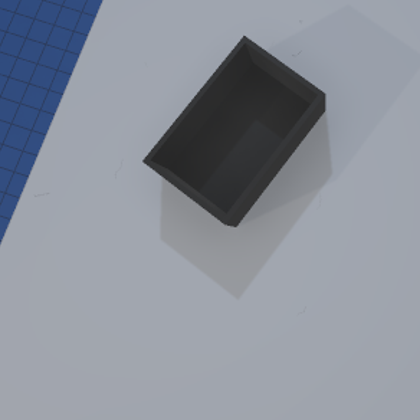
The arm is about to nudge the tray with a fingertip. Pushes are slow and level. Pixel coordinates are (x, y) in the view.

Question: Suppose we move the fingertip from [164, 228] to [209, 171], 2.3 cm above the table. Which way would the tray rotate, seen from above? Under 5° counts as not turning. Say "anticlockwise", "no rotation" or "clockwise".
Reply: no rotation

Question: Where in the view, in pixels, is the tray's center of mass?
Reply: [241, 135]

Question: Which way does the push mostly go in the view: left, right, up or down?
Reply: up
